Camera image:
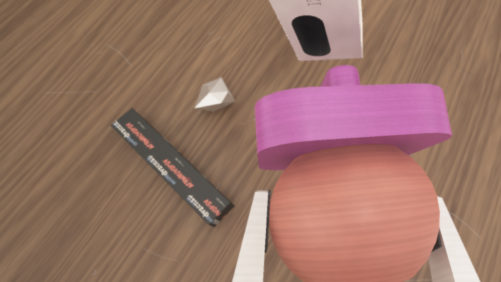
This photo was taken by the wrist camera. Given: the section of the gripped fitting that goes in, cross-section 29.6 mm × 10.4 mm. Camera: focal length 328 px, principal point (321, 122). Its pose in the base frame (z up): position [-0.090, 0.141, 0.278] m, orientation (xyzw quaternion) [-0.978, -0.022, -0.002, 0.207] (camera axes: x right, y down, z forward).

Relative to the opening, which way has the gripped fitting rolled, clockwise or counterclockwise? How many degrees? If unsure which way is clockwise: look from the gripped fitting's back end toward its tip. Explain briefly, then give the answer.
Across its tip, its midline runs from (322, 82) to (349, 81)
Matched to the opening, that would run from (322, 83) to (349, 79)
So it's rolled about 18° clockwise
So: clockwise, 18°

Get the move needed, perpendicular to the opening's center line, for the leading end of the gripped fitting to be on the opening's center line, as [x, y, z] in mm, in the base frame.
[-8.9, -0.1, -0.8]

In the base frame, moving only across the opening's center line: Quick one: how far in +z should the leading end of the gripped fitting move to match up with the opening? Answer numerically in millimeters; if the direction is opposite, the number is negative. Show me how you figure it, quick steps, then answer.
Move right ≈ -8.9 mm, along [1.00, 0.02, 0.01]
Move away from the camera ≈ 0.7 mm, along [0.00, 0.16, -0.99]
z: -8.9 × 0.01 + 0.7 × -0.99 = -0.8 mm
So: -0.8

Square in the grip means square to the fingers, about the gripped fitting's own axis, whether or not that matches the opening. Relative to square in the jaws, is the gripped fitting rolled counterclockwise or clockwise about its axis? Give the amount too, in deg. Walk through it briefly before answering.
Across its tip, its midline runs from (322, 82) to (349, 81)
Square in the fingers, that would run from (322, 82) to (349, 81)
So it's rolled about 0°
So: 0°

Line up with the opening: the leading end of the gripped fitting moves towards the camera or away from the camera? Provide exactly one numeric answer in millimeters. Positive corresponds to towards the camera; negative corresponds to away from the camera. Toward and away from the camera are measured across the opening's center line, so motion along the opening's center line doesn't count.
-0.7

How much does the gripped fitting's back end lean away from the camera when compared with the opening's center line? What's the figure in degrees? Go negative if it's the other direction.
0

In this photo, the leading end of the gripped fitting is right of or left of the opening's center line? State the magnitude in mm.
right, 8.9 mm

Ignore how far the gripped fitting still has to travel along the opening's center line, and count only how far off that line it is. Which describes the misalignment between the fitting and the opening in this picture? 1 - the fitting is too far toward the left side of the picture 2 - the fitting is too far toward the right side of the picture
2

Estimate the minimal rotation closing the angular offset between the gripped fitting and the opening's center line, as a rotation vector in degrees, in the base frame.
[0, 1, -7]

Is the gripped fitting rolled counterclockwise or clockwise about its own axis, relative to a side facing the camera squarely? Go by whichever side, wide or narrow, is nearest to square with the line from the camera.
clockwise

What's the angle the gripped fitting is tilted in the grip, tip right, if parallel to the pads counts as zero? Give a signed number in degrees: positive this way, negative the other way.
-7

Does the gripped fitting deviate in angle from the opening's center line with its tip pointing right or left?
left

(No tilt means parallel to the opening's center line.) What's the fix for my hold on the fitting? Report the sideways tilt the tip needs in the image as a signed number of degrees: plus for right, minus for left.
7°

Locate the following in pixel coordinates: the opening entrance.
(312, 38)

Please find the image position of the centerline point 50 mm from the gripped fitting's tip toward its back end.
(353, 227)

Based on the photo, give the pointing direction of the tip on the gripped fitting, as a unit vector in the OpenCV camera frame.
[-0.10, -0.96, 0.24]

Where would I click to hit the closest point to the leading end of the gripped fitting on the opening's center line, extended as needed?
(311, 82)

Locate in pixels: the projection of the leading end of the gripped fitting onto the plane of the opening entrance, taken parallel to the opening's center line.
(336, 37)

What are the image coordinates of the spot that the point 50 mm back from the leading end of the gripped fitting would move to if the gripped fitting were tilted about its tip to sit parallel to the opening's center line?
(334, 228)
